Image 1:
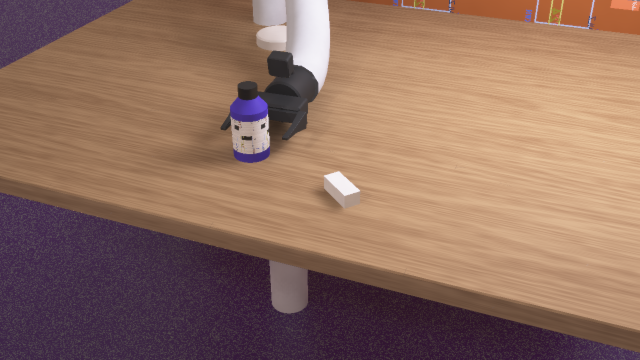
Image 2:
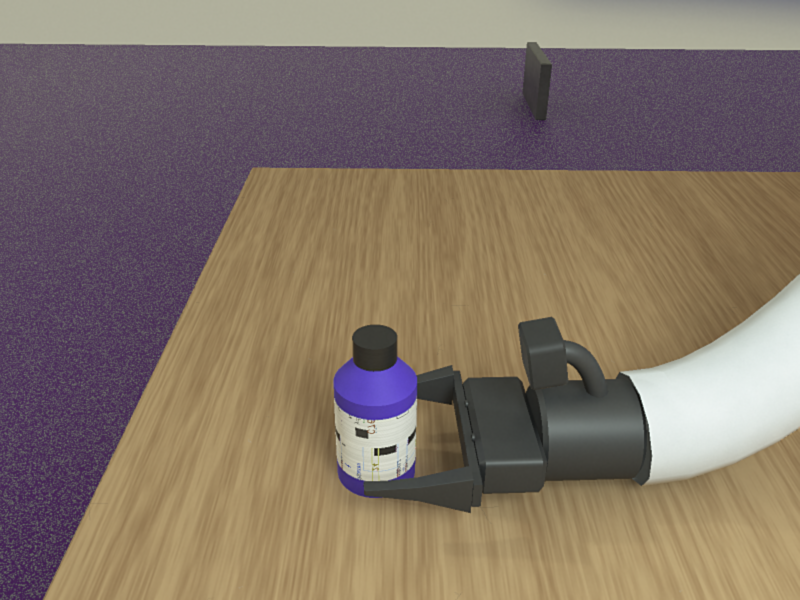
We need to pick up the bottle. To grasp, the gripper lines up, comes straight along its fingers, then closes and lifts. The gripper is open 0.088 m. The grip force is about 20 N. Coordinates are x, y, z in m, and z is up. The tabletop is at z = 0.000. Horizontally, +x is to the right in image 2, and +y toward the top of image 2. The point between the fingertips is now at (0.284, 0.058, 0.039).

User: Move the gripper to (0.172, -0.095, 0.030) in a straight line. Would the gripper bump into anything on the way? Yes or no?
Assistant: Yes
